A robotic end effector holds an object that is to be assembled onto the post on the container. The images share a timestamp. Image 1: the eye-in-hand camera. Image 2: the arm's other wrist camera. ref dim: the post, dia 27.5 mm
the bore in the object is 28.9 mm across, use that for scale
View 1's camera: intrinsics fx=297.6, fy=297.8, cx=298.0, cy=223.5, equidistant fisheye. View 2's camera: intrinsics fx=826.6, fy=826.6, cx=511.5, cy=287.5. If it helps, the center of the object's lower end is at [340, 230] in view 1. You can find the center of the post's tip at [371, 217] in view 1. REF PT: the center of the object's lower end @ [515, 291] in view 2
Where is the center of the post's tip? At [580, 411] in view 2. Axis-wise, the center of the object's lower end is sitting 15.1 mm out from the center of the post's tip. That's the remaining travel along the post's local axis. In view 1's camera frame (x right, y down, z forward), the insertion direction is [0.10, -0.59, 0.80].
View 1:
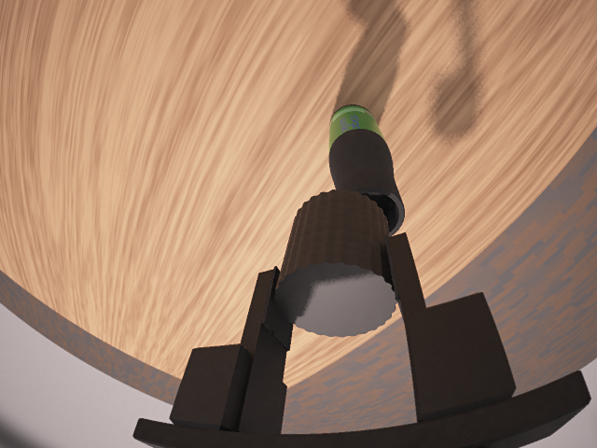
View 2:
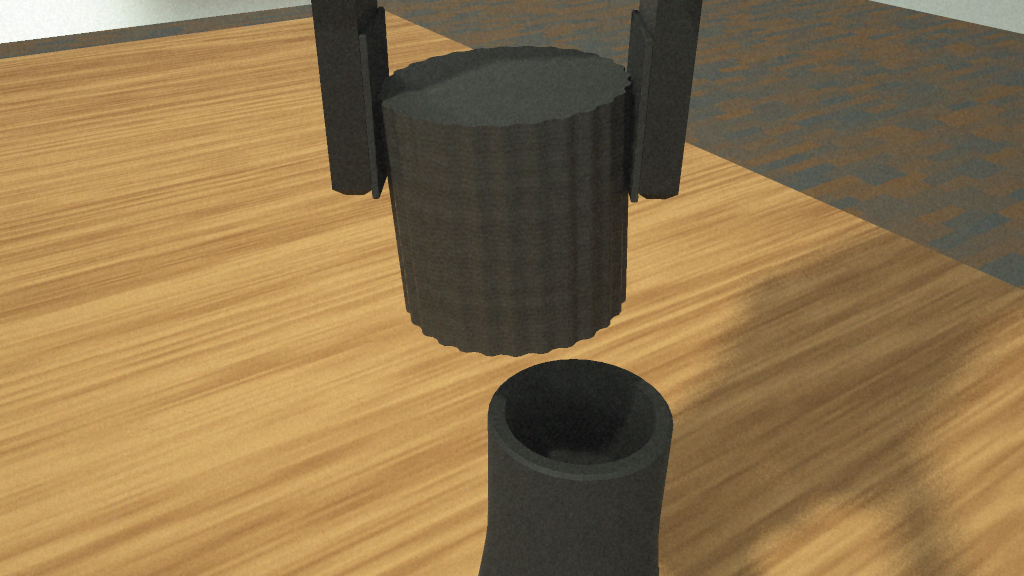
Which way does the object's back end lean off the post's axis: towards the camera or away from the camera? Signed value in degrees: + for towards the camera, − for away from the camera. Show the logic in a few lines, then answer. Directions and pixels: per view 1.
If it were straight, the object would be seen about 37° from end-on
It's seen about 39° from end-on
Its back end leans 39 - 37 = 2° away from the camera, so its leading end points towards the camera
Answer: -2
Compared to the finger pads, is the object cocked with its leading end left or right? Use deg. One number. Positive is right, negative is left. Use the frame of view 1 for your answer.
3
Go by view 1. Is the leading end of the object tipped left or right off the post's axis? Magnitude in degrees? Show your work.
Leading end at [340, 230]
30 mm back along its center line: [335, 300]
If it were straight, that would be at [341, 298]
The difference has a component of 6.5 px left
At about 3.74 px/mm, that's 6.5 / 3.74 = 1.7 mm
Its back end leans asin(1.7 / 30) = 3° that way, so its leading end points right
Answer: right, 3°
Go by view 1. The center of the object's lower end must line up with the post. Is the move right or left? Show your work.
Leading end at [340, 230], post at [371, 217]
Gap along the axis ≈ 15.1 mm
Pushed straight on, it lands at [339, 206]
Its miss has a component of 30.0 px left
Scale that way ≈ 2.57 px/mm
Offset = 30.0 / 2.57 = 11.7 mm
Answer: right
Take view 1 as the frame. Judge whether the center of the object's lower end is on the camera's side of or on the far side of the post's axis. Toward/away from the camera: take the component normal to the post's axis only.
camera's side
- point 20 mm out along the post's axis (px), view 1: [377, 251]
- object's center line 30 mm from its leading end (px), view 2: [504, 94]
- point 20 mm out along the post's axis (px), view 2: [587, 297]
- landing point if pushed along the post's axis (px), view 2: [514, 373]
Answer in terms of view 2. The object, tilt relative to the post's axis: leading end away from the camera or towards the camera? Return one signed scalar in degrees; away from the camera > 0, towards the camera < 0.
0
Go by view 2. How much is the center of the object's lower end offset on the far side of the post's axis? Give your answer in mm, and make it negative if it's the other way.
8.7
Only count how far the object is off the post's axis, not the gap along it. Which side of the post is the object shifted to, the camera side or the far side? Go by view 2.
The far side, 8.7 mm.
